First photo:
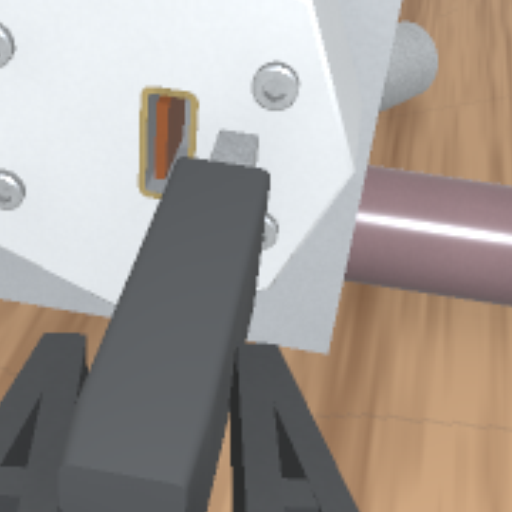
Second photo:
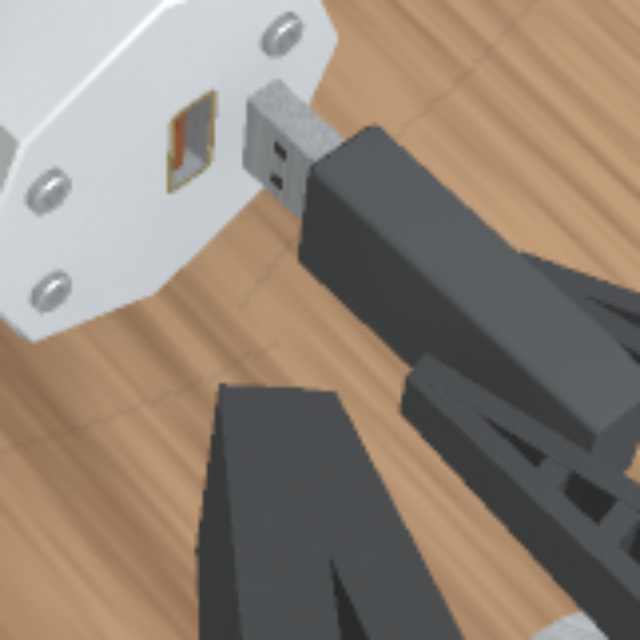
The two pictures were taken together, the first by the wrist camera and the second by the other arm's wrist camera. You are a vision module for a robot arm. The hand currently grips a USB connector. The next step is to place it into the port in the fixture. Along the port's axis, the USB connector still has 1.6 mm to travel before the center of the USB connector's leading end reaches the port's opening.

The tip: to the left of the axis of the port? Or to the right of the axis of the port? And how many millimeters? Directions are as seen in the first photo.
right, 8.5 mm
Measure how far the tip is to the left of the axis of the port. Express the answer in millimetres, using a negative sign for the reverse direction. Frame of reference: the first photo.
-8.5
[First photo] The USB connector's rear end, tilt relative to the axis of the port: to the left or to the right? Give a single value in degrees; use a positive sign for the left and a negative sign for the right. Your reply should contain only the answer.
0.0
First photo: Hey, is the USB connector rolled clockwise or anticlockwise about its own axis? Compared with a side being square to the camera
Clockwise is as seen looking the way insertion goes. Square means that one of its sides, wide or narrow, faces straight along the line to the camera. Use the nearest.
anticlockwise
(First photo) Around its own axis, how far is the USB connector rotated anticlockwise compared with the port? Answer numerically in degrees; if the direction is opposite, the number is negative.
0.0
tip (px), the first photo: [235, 179]
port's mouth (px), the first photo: [167, 146]
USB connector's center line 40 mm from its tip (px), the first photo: [161, 420]
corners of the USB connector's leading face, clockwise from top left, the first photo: [219, 128], [260, 134], [249, 226], [211, 220]
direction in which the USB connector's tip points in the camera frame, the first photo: [0.16, -0.65, 0.74]
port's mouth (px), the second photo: [191, 142]
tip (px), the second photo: [258, 122]
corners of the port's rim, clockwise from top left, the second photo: [175, 118], [211, 94], [206, 165], [172, 188]
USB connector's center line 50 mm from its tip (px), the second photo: [589, 428]
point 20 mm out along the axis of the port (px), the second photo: [318, 261]
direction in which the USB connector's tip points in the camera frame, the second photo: [-0.64, -0.67, 0.37]
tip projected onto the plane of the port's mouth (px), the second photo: [249, 113]
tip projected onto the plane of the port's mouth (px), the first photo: [237, 172]
